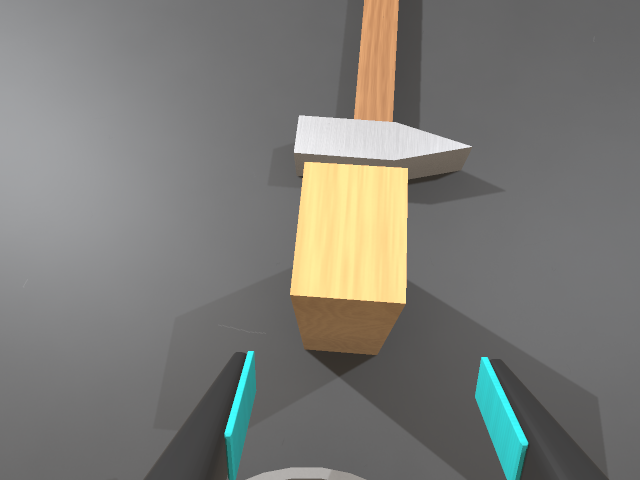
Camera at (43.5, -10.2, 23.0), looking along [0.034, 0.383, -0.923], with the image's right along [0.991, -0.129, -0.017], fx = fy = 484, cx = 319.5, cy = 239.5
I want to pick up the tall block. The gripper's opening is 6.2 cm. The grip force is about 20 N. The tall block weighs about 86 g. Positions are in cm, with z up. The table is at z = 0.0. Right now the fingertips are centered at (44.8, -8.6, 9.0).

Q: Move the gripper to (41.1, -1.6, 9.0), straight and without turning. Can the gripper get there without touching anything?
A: No.

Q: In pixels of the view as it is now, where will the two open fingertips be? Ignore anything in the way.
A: (130, 173) and (315, 176)

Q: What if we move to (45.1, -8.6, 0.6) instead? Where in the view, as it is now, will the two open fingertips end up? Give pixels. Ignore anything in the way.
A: (288, 395) and (429, 399)
